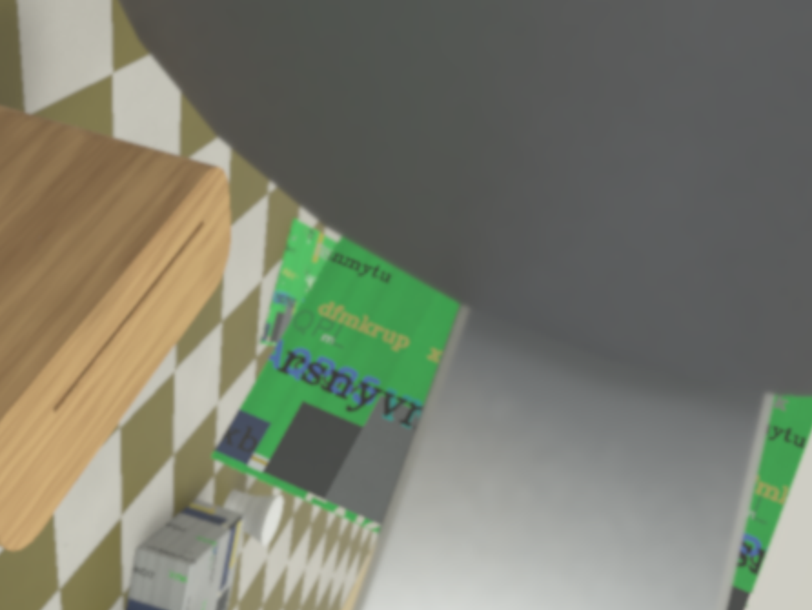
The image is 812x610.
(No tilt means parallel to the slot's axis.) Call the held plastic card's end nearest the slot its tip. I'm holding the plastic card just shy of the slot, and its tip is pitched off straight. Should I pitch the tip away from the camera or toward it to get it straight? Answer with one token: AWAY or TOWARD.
TOWARD
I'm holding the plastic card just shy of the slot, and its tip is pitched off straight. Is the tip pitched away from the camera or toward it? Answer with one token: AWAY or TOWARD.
AWAY
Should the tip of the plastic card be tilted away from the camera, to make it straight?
No
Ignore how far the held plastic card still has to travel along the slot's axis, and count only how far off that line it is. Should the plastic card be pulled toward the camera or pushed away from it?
pushed
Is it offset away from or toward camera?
Toward
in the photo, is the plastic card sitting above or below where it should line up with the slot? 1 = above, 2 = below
1
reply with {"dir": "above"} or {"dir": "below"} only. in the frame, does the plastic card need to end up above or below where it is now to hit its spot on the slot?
{"dir": "below"}
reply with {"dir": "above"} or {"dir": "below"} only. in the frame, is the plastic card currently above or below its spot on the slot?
{"dir": "above"}
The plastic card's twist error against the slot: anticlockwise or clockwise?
The twist error is anticlockwise.
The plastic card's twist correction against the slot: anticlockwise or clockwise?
The twist correction is clockwise.
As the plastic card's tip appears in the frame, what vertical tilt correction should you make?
Tip tilted down
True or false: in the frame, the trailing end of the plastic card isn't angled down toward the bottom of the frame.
False
